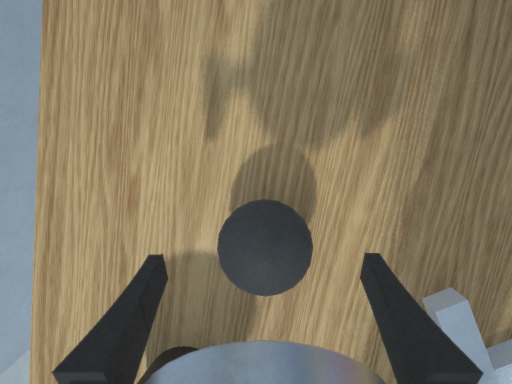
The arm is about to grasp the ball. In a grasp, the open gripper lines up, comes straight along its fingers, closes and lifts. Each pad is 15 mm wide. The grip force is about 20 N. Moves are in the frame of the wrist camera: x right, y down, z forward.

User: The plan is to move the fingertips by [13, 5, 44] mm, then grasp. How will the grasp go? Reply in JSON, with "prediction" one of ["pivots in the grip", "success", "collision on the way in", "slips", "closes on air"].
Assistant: {"prediction": "success"}
